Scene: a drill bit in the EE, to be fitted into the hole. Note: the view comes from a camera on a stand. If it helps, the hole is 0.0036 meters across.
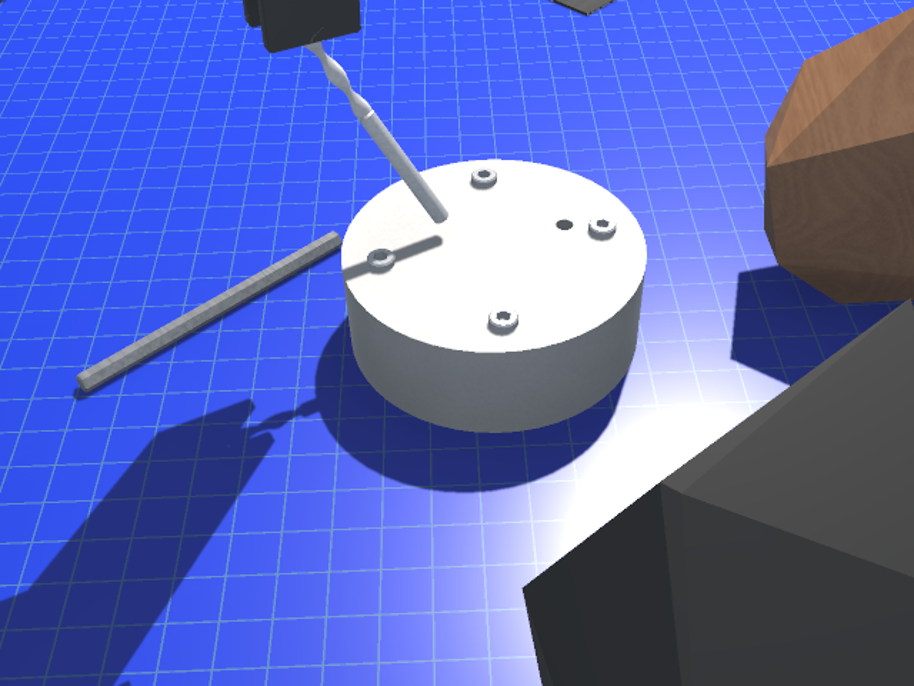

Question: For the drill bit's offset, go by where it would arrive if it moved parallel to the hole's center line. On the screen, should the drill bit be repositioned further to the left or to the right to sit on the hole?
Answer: It should be repositioned further to the right.
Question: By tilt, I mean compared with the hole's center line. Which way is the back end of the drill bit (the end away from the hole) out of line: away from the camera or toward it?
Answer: Away from the camera
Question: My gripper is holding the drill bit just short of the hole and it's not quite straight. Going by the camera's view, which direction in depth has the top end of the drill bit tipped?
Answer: Away from the camera
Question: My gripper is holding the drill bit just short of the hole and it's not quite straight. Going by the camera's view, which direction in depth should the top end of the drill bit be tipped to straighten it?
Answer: Toward the camera
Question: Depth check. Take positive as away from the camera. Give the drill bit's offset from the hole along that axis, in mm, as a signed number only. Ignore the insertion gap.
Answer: -2.7
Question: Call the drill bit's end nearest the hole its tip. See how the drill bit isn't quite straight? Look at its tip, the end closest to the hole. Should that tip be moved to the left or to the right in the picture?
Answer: Left
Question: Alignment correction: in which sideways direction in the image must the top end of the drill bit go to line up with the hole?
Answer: Right
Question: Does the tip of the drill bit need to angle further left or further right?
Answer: Further left
